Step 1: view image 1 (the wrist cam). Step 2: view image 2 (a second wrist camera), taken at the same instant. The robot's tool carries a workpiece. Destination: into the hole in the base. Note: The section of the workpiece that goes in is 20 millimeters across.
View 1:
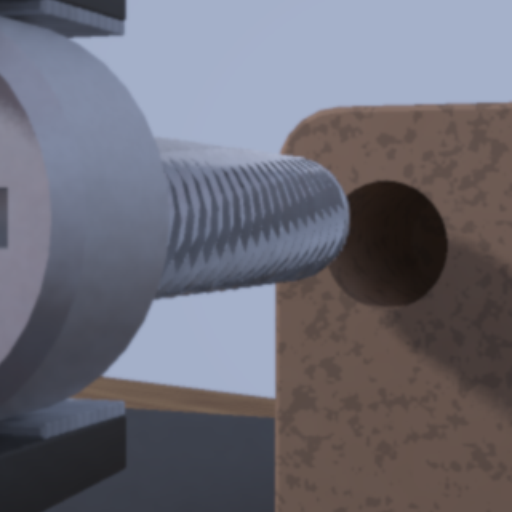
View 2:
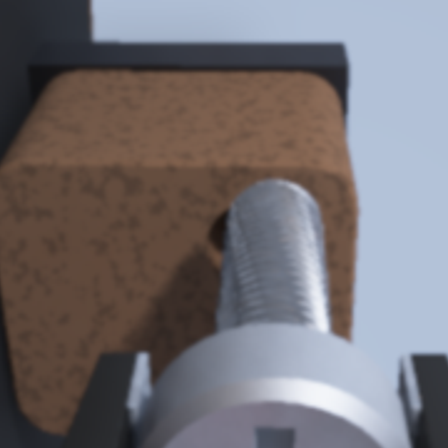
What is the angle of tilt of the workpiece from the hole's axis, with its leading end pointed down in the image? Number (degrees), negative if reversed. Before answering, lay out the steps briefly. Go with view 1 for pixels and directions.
Leading end at [293, 218]
50 mm back along its center line: [134, 218]
If it were straight, that would be at [138, 216]
The difference has a component of 2.2 px down in the image
At about 8.47 px/mm, that's 2.2 / 8.47 = 0.3 mm
Its rear end leans asin(0.3 / 50) = 0° that way
=> 0

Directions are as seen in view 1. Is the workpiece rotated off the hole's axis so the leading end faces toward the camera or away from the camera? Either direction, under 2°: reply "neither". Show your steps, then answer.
If it were straight, the workpiece would be seen about 21° from end-on
It's seen about 22° from end-on
Its rear end leans 22 - 21 = 1° away from the camera, so its leading end points toward the camera
=> neither

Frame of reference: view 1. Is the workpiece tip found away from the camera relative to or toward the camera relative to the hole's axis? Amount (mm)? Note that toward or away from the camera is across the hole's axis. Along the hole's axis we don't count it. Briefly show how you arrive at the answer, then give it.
View 1: leading end at [293, 218], hole at [385, 245]
View 2: leading end at [273, 223], hole at [253, 247]
Let g be the gap along the axis, d the offset away from view 1's camera, and s the offset downward in view 1
s ≈ -4.6 mm
In view 1 it looks 14.2 mm out along the axis: 0.29 g + 0.96 d + 0.04 s = 14.2
In view 2 it looks -5.0 mm out along the axis: 0.43 g - 0.9 d + 0.04 s = -5.0
Solving: g = 12.4 mm, d = 11.3 mm
=> Away, 11.3 mm

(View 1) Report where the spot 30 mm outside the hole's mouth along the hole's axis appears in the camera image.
[323, 248]

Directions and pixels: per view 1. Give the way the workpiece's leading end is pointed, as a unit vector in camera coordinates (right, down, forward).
[0.27, 0.00, 0.96]

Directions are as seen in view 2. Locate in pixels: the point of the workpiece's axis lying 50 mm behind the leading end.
[273, 343]

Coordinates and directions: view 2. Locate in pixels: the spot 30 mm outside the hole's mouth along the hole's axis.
[252, 311]

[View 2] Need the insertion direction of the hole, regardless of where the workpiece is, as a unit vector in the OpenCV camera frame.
[-0.01, -0.55, 0.83]

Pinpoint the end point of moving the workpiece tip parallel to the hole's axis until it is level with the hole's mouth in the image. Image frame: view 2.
[273, 199]

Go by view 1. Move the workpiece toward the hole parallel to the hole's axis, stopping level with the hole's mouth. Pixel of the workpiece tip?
[321, 218]

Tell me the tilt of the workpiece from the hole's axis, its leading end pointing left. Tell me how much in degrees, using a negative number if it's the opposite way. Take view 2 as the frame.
0
